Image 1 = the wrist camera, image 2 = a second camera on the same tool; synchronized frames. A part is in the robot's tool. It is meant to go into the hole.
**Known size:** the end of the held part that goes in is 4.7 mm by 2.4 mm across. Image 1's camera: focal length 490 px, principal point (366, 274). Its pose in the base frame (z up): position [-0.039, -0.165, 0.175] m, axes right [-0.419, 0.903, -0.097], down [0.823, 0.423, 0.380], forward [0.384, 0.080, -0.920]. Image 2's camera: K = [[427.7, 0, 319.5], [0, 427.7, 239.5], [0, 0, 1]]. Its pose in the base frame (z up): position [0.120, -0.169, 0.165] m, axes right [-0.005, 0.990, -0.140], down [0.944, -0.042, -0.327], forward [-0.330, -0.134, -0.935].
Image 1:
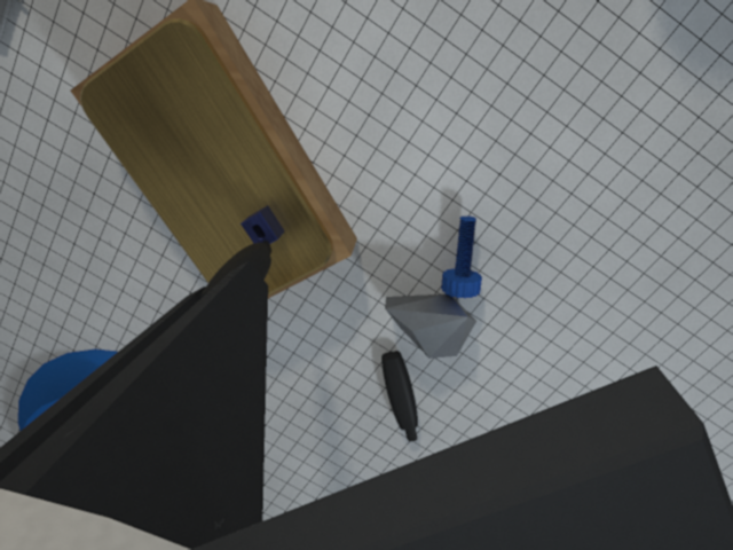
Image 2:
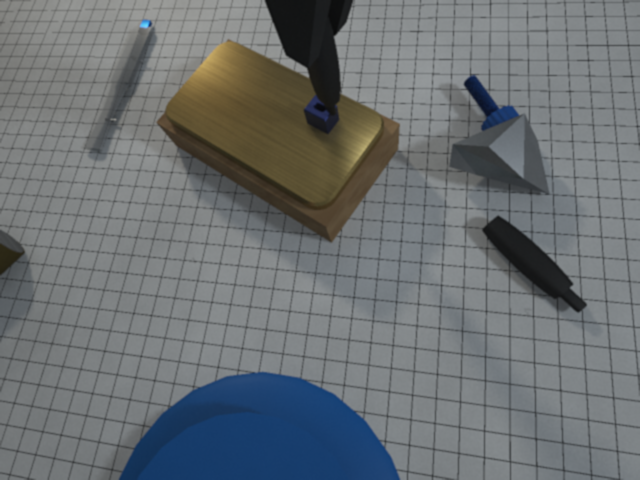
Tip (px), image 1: (267, 246)
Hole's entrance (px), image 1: (258, 232)
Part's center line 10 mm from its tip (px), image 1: (257, 257)
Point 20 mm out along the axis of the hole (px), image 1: (236, 254)
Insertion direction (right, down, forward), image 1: [0.10, -0.38, 0.92]
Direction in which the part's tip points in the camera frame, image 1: [0.10, -0.38, 0.92]
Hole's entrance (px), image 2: (320, 107)
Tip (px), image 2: (331, 111)
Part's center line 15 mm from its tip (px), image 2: (326, 84)
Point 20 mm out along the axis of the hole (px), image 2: (311, 69)
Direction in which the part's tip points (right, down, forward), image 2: [0.14, 0.33, 0.93]
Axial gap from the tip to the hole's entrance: 1 mm
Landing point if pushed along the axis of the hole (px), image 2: (331, 113)
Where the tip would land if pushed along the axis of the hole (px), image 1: (268, 245)
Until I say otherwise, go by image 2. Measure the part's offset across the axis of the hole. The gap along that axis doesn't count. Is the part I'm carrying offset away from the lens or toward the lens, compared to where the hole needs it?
It's offset toward the lens.
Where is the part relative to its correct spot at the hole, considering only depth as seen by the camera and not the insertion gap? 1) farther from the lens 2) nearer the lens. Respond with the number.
2
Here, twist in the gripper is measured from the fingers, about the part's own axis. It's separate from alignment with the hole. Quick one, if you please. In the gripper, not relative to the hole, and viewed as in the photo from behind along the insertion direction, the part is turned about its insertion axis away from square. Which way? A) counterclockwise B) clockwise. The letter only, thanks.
B
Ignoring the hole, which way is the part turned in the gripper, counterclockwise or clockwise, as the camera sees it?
It's turned clockwise in the gripper.
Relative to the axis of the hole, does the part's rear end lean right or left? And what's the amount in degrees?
0.0°
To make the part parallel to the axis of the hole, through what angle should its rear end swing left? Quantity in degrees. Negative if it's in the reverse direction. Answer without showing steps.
0.0
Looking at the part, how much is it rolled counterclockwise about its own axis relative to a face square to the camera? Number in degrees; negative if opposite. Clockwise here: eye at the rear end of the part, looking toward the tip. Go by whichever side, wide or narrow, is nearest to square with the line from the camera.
30.6
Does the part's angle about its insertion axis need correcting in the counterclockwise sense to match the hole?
Yes.
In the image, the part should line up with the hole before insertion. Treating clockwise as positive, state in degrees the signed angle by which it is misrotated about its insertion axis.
+15.6°
